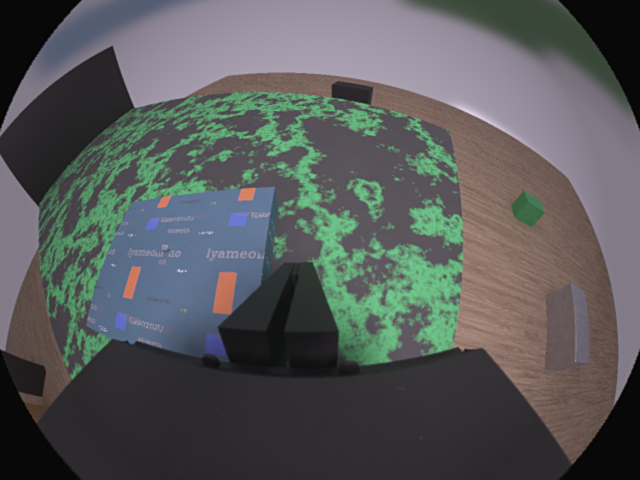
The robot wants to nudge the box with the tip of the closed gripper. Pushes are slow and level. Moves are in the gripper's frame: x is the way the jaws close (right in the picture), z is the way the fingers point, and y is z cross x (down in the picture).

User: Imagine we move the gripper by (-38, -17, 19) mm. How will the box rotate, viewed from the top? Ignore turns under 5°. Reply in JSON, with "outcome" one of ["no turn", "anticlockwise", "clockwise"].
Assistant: {"outcome": "anticlockwise"}
